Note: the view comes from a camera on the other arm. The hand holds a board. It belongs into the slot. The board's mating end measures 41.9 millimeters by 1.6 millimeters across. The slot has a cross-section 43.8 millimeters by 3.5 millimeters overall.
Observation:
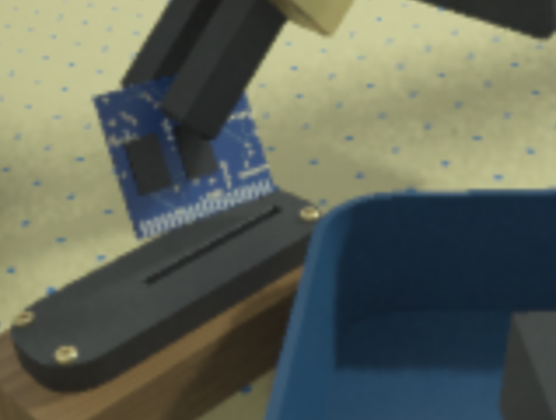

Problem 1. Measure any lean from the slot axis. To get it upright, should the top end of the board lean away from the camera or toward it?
toward
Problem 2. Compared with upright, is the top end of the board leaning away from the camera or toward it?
away
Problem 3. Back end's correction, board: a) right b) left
a
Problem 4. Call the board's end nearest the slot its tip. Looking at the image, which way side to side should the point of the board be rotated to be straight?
Left
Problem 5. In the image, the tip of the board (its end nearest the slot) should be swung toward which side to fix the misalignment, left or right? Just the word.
left
